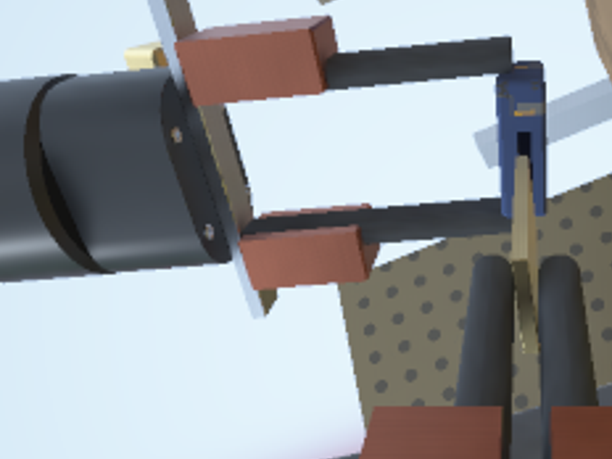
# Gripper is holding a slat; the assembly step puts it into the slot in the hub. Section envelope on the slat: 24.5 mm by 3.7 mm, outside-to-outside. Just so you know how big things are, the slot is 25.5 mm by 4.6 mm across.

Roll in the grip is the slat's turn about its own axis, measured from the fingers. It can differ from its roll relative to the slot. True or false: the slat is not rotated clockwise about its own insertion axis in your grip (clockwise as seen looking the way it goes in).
True
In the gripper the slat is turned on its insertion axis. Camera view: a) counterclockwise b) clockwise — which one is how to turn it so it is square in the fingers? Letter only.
b
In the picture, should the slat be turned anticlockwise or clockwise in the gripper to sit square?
clockwise
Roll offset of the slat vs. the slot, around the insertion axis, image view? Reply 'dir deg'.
ccw 5
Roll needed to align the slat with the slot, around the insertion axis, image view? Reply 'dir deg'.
cw 5
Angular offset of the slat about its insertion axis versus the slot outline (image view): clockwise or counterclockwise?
counterclockwise
